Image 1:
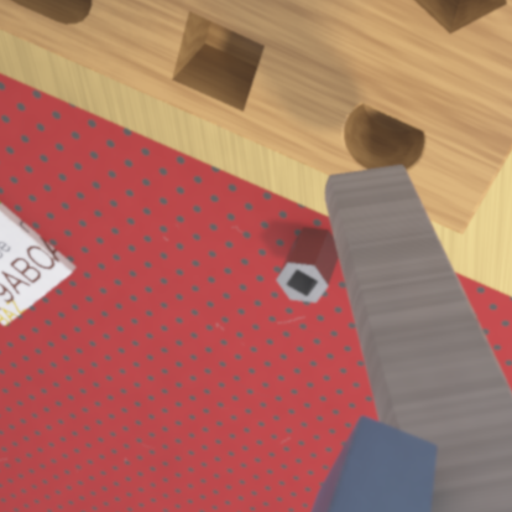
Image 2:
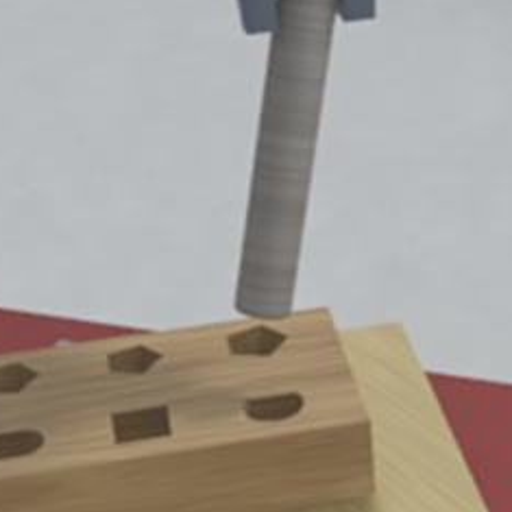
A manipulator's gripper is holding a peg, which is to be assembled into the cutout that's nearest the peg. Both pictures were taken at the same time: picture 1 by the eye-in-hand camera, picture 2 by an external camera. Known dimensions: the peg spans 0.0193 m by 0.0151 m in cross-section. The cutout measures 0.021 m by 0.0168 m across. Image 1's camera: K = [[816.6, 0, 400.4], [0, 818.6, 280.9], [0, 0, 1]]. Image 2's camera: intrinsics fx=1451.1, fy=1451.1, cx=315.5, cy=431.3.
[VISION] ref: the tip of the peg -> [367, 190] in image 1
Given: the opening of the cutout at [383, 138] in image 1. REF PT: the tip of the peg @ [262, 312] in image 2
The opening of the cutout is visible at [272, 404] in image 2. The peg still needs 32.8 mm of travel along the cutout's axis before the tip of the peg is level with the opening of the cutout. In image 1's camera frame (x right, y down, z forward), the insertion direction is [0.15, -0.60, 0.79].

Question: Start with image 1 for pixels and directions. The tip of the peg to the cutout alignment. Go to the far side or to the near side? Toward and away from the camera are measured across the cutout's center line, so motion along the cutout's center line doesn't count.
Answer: Far side
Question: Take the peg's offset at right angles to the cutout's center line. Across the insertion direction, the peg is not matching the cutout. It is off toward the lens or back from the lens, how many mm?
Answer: Toward the lens, 4.8 mm.
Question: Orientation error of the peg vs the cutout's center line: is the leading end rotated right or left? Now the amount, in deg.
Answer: Left, 16°
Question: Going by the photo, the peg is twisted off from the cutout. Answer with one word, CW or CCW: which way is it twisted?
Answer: CCW
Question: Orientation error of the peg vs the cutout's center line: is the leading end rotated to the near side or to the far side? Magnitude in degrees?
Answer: Far side, 12°
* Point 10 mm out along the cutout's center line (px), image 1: [376, 157]
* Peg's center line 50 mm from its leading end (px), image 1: [412, 315]
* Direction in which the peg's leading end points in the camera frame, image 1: [-0.18, -0.51, 0.84]
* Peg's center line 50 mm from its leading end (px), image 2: [283, 161]
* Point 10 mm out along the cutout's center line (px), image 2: [270, 379]
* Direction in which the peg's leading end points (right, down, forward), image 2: [-0.15, 0.94, 0.31]
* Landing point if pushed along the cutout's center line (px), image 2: [271, 396]
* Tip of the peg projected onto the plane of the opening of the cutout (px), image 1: [391, 123]
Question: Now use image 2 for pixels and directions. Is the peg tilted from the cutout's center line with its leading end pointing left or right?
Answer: Left
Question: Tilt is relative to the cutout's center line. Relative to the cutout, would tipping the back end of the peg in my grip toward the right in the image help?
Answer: No
